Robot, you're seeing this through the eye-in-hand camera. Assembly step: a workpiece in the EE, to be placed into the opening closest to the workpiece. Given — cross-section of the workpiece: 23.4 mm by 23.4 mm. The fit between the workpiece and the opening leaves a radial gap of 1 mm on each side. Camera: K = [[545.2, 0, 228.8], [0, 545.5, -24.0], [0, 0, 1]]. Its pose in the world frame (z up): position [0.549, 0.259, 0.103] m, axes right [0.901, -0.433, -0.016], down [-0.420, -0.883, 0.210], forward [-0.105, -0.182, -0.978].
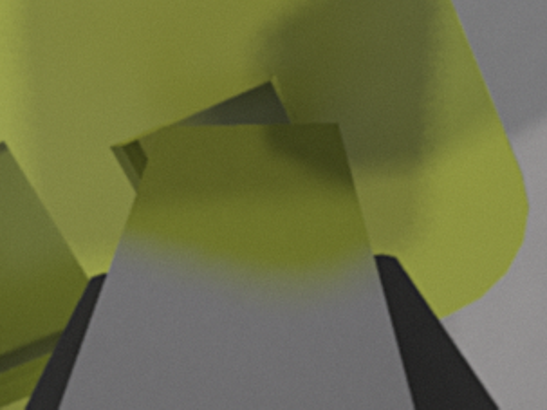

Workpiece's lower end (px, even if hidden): [252, 200]
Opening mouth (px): [230, 185]
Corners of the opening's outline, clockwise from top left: [119, 149], [271, 83], [339, 221], [193, 280]
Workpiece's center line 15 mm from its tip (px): [250, 286]
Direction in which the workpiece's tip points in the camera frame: [0.06, -0.24, 0.97]
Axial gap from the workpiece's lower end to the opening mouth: 8.6 mm
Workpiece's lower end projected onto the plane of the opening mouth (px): [251, 165]
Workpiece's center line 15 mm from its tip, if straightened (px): [256, 282]
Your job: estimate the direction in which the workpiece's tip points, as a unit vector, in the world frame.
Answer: [0.05, 0.01, -1.00]
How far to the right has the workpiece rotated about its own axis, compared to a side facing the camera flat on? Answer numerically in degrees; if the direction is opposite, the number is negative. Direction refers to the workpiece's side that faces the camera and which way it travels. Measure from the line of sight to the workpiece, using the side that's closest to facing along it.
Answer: -4
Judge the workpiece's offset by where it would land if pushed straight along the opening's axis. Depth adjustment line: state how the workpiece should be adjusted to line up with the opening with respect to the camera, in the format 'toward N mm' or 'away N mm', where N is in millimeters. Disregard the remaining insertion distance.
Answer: away 3.5 mm
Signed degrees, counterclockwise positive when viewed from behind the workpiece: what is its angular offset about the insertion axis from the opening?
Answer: -22
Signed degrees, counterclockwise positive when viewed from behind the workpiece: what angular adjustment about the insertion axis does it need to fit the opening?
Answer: +22
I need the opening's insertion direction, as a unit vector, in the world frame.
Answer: [0.00, 0.00, -1.00]
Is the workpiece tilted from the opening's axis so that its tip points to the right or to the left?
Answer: Right
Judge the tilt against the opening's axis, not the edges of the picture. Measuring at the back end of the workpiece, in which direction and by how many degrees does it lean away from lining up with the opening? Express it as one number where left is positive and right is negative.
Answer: +3°
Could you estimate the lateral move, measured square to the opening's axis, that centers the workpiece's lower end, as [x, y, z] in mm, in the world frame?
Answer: [-4.3, -1.8, 0.0]
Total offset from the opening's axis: 4.7 mm
